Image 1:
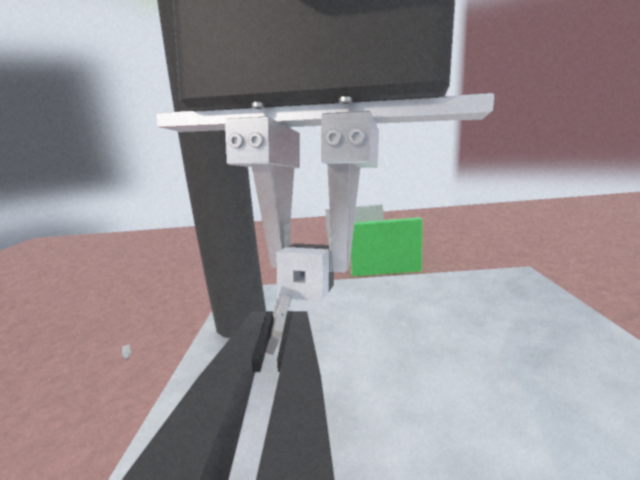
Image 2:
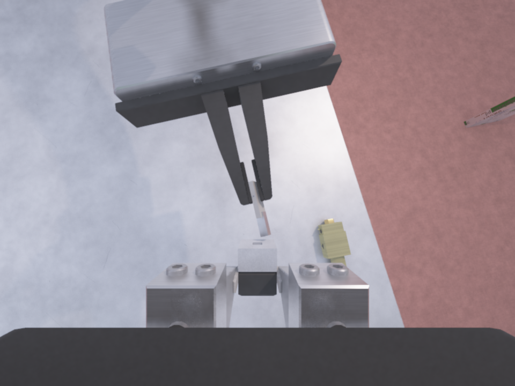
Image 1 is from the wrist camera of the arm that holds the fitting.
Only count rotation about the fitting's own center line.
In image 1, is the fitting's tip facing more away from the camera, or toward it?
Away
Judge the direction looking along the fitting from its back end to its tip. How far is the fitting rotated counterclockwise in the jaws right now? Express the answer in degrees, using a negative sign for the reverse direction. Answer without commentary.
-23
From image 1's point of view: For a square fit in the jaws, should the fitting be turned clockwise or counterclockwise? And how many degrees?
23 degrees counterclockwise
